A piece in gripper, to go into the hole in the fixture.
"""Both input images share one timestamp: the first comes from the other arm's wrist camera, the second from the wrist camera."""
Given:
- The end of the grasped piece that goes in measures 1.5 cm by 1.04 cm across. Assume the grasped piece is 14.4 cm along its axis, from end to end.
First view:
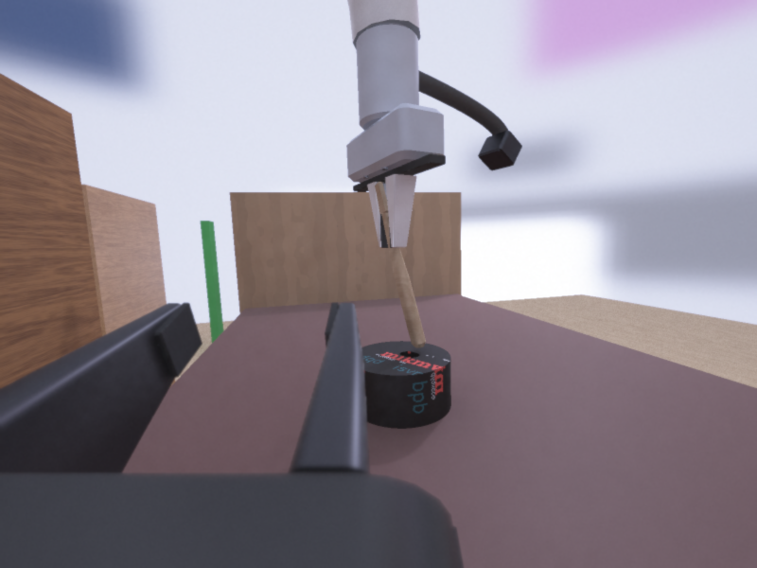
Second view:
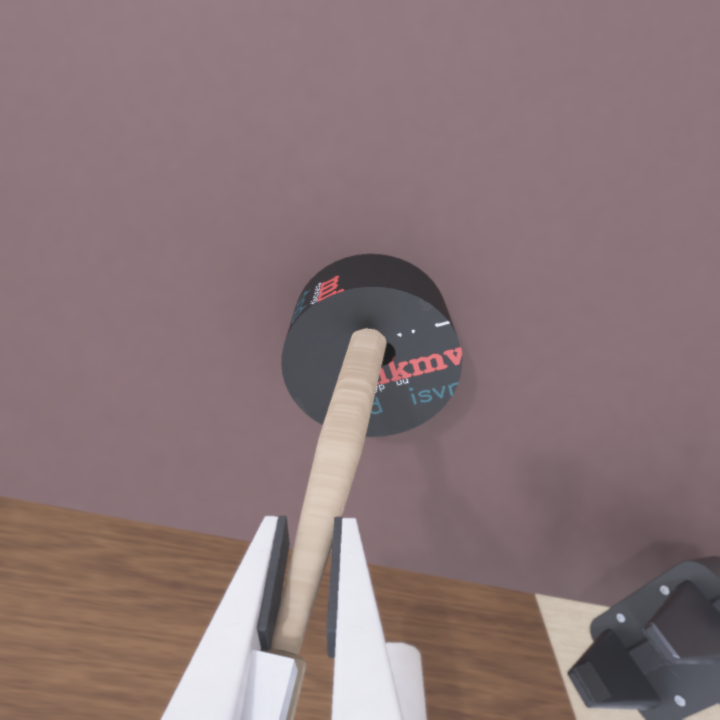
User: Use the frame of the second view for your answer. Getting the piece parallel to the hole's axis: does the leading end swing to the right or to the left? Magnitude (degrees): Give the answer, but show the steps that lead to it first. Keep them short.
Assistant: Leading end at (370, 334)
50 mm back along its center line: (346, 424)
If it were straight, that would be at (372, 409)
The difference has a component of 27.1 px to the left
At about 2.95 px/mm, that's 27.1 / 2.95 = 9.2 mm
Its rear end leans asin(9.2 / 50) = 11° that way, so its leading end points to the right
So: Left, 11 deg
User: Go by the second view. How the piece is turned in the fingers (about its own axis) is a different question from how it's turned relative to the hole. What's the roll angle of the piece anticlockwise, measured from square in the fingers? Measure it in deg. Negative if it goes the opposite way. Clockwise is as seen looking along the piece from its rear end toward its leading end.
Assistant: 1
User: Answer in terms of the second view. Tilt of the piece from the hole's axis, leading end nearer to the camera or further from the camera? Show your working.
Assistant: Leading end at (370, 334)
50 mm back along its center line: (346, 424)
If it were straight, that would be at (372, 409)
The difference has a component of 16.8 px further from the camera
At about 2.26 px/mm, that's 16.8 / 2.26 = 7.4 mm
Its rear end leans asin(7.4 / 50) = 9° that way, so its leading end points nearer to the camera
So: Nearer
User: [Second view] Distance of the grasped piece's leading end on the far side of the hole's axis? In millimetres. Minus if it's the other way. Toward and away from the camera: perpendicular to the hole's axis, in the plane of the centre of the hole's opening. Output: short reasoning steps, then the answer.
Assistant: The second view: leading end at (370, 334), hole at (376, 355)
The first view: leading end at (419, 346), hole at (409, 354)
Let g be the gap along the axis, d the offset away from the second view's camera, and s the offset to the right in the second view
s ≈ -2.4 mm
In the second view it looks -8.8 mm out along the axis: 0.54 g + 0.84 d + 0.01 s = -8.8
In the first view it looks 6.5 mm out along the axis: 0.95 g - 0.19 d - 0.26 s = 6.5
Solving: g = 3.6 mm, d = -12.8 mm
So: -12.8
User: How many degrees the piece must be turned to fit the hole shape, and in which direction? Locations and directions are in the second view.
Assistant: 19° counterclockwise
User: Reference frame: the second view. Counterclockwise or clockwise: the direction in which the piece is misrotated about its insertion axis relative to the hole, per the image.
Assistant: clockwise
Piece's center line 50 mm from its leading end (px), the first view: (405, 290)
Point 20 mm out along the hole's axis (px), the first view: (409, 331)
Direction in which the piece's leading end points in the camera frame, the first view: [0.25, 0.97, 0.04]
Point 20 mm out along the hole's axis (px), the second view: (377, 380)
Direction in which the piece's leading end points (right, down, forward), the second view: [0.19, -0.66, 0.73]
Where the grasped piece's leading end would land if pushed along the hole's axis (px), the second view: (370, 330)
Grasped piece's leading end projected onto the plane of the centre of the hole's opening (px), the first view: (419, 350)
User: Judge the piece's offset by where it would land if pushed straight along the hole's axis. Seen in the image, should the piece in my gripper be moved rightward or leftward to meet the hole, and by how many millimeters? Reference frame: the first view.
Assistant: Leftward, 8.7 mm
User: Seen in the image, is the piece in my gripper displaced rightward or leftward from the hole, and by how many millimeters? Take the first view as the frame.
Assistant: Rightward, 8.7 mm
